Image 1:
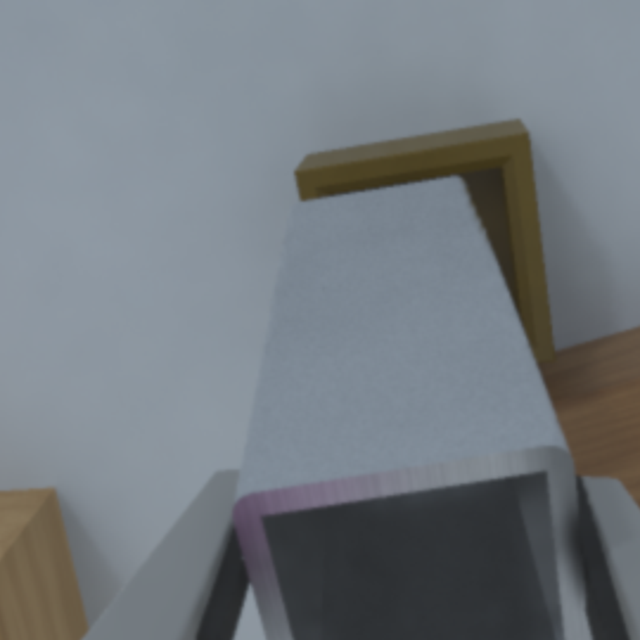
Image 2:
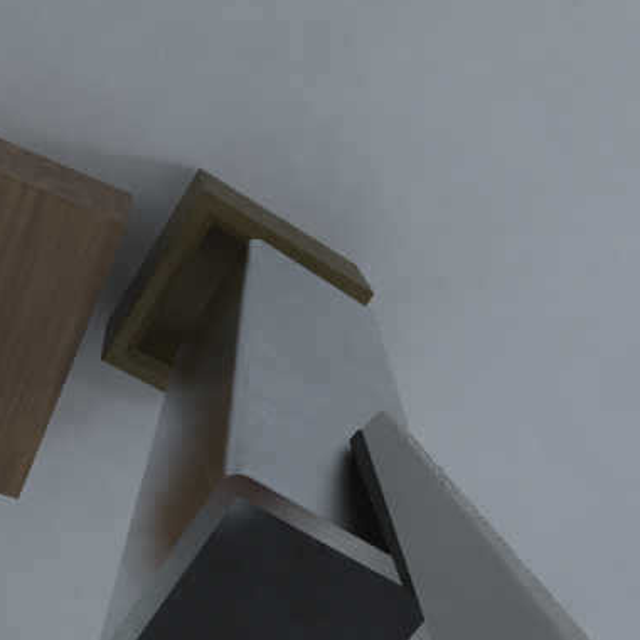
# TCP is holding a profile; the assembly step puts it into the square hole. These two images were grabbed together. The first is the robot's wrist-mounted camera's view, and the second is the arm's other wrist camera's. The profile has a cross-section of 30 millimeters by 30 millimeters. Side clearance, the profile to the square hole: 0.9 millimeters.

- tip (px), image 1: (391,277)
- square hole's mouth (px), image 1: (429,270)
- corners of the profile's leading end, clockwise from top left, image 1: (285,204), (466,174), (488,345), (321,372)
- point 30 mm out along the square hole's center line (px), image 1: (429,312)
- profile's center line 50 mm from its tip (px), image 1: (403,396)
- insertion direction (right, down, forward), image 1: [0.00, -0.42, 0.91]
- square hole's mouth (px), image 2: (239,326)
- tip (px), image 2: (276,338)
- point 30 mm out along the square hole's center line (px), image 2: (250,378)
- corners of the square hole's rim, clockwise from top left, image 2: (212,225), (341,302), (263,419), (135,351)
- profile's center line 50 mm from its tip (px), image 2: (276,445)
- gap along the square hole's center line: 16.9 mm
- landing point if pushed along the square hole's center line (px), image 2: (268,311)
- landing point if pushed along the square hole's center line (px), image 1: (394,256)
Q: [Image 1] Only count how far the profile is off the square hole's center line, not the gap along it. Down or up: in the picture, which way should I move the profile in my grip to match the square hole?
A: down
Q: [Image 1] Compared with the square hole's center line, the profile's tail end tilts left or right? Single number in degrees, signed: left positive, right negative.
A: -4
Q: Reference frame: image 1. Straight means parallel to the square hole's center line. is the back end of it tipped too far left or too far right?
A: right
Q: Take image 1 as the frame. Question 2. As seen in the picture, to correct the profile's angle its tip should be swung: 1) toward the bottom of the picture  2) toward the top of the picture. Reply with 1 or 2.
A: 1
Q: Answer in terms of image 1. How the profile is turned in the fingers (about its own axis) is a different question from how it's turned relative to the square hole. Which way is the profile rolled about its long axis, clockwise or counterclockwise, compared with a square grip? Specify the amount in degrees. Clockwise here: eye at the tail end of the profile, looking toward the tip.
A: counterclockwise, 10°
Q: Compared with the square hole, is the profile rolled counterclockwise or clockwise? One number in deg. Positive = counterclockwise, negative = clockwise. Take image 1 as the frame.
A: -1
